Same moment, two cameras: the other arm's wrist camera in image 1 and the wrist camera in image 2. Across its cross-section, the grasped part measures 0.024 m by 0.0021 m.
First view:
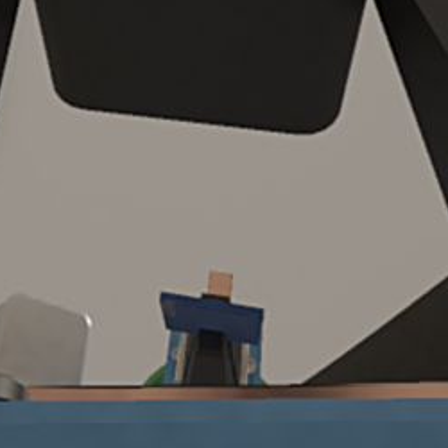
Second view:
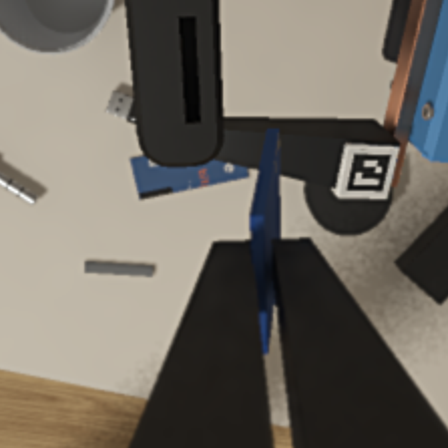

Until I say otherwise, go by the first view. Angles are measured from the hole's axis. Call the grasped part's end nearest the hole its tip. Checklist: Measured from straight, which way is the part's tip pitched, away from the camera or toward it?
The tip is pitched 8° toward the camera.

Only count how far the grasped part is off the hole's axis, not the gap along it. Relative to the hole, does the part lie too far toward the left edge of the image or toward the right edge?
It lies too far toward the right edge.

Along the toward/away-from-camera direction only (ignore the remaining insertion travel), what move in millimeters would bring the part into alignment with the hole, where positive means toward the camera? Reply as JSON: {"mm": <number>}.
{"mm": -15.9}

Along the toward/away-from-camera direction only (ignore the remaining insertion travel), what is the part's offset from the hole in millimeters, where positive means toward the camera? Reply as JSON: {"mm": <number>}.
{"mm": 15.9}

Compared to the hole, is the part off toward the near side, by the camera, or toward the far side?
Toward the near side, 15.9 mm.
